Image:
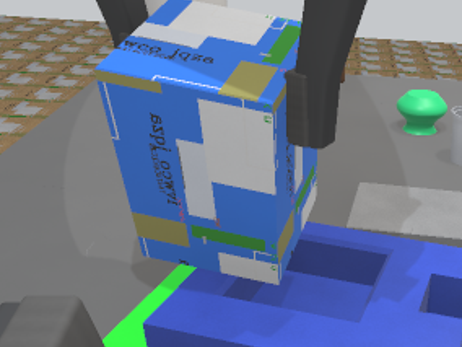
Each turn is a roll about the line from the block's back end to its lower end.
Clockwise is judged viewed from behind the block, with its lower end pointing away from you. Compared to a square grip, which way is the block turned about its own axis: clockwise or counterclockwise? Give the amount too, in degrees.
counterclockwise, 18 deg

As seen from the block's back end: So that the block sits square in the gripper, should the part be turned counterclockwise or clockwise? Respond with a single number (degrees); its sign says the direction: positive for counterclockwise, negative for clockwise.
-18

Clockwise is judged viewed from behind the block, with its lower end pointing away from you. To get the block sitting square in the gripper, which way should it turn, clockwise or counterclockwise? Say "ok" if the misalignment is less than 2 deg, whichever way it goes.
clockwise

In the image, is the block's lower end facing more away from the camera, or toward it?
away
